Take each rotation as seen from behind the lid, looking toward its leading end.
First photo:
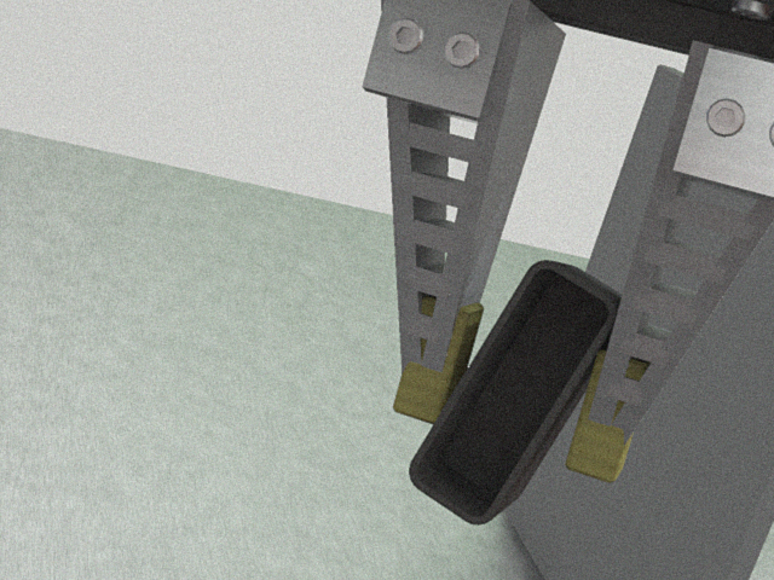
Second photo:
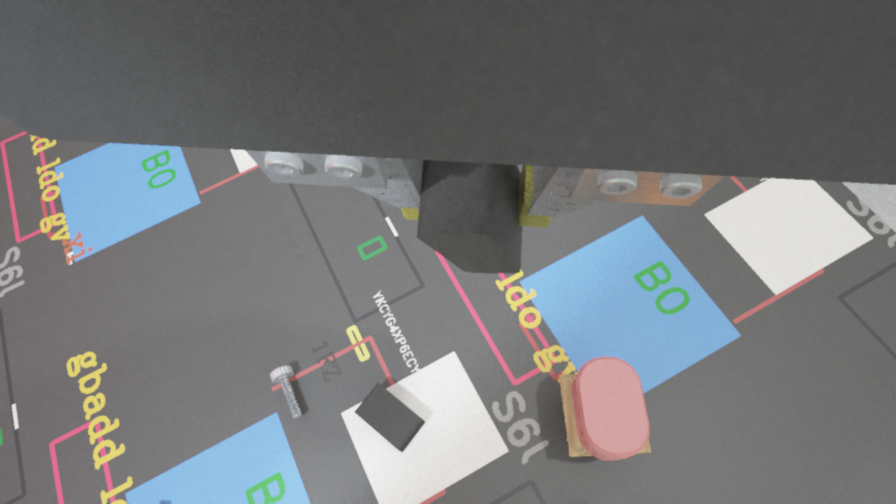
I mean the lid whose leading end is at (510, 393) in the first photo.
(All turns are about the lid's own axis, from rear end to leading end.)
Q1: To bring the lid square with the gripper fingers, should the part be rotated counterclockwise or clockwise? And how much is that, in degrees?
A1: Clockwise, 15°
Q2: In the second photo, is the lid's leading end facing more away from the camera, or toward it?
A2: Away
